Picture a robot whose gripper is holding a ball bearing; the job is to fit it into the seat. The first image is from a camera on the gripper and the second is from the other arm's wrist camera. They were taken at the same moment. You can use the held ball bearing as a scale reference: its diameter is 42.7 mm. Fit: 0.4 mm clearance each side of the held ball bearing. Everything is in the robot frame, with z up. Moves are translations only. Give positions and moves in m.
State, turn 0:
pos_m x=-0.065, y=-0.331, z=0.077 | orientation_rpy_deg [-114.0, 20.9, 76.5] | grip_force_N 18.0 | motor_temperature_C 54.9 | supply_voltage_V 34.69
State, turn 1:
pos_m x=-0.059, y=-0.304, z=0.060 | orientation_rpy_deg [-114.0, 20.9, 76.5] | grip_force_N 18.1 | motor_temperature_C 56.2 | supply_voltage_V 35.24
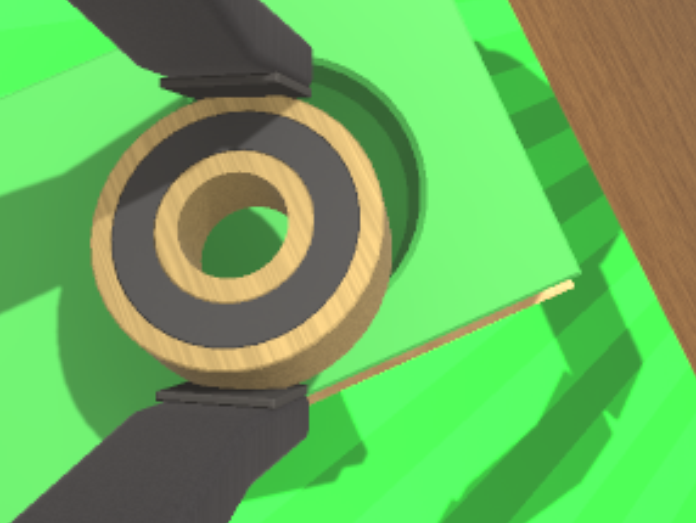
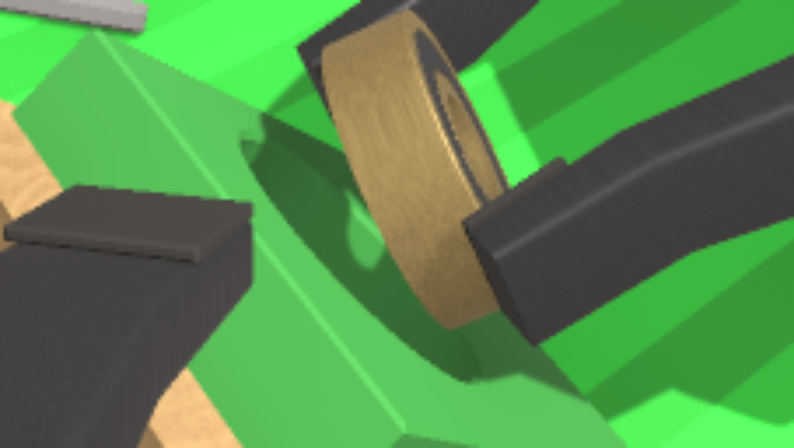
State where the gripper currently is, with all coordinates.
x=-0.059, y=-0.304, z=0.060

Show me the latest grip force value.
18.1 N
